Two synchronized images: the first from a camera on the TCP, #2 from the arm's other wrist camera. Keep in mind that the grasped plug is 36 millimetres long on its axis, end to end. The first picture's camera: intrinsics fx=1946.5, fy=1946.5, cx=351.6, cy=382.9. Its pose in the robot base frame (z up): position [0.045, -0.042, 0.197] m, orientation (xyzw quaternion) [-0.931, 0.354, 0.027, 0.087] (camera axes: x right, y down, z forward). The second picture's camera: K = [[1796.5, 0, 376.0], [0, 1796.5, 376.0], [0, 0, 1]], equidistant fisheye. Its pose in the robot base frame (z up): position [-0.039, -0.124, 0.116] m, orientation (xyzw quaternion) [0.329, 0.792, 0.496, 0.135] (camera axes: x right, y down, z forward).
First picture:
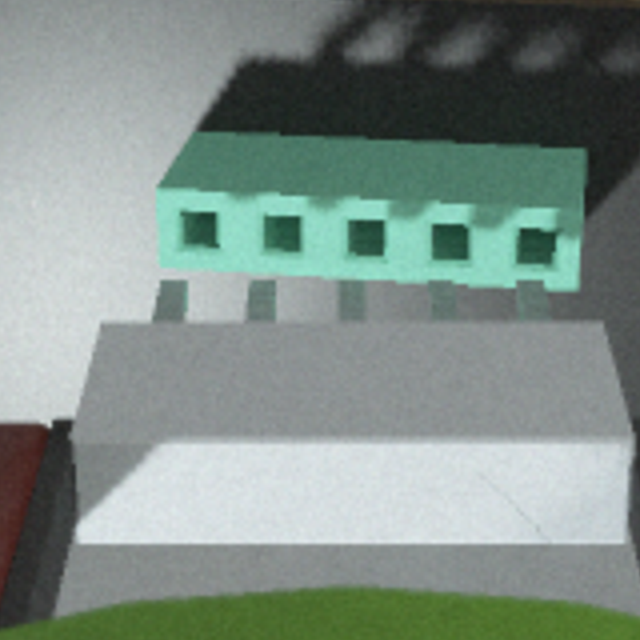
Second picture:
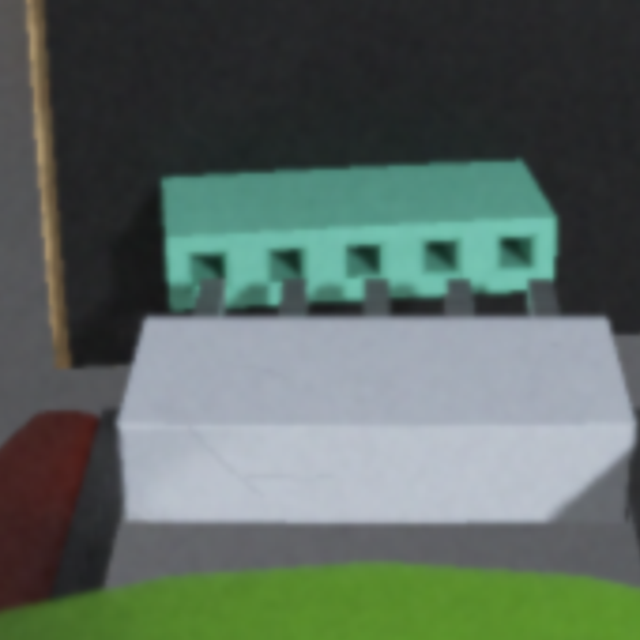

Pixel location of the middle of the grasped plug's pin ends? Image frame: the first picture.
(352, 291)
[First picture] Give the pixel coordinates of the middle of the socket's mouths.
(365, 239)
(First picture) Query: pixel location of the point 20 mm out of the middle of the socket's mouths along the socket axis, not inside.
(334, 327)
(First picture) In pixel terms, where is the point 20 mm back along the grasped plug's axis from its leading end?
(352, 392)
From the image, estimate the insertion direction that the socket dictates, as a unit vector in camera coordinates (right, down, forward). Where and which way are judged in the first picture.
[0.14, -0.44, 0.89]
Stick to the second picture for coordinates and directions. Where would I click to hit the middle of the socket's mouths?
(364, 263)
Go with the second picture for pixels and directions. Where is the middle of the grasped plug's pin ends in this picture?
(376, 290)
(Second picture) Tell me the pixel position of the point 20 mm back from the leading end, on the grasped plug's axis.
(376, 382)
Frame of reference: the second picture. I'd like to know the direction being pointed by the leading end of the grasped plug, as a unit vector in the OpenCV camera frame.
[0.00, -0.45, 0.89]
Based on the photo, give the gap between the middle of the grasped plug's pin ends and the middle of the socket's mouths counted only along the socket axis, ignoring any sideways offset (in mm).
9
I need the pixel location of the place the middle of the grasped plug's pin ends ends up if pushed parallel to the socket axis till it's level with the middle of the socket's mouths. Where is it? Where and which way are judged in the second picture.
(363, 252)
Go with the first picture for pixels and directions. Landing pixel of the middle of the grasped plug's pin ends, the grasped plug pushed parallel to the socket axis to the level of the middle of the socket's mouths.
(365, 251)
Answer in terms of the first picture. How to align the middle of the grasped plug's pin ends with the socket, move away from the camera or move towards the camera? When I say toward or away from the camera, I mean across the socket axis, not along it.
Towards
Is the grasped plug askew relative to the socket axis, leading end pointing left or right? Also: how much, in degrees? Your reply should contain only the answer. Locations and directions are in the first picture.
7.7° left
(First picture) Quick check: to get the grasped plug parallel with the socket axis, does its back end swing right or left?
Left
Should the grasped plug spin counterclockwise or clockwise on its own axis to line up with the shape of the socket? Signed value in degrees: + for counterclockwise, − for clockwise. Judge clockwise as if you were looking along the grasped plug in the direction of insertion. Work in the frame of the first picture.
0.0
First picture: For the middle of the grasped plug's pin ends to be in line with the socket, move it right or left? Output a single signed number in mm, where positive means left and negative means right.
0
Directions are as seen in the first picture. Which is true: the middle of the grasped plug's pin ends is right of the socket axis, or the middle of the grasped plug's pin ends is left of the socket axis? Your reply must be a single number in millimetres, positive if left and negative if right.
0
